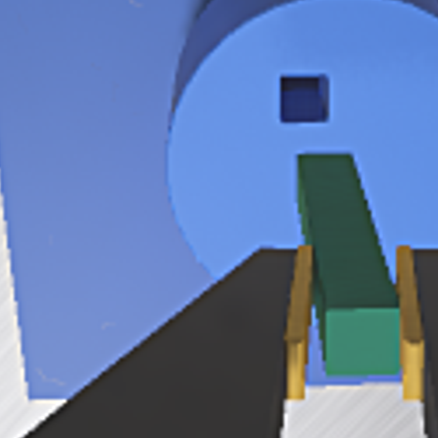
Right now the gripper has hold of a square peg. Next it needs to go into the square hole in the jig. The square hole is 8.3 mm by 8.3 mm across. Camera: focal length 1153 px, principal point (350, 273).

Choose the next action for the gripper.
It's lined up and straight, so push it straight in.
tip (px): (324, 179)
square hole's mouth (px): (304, 98)
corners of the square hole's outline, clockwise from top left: (279, 75), (328, 74), (328, 121), (280, 123)
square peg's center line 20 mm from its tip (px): (338, 235)
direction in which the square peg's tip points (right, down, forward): [-0.10, -0.43, 0.90]
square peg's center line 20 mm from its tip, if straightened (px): (338, 235)
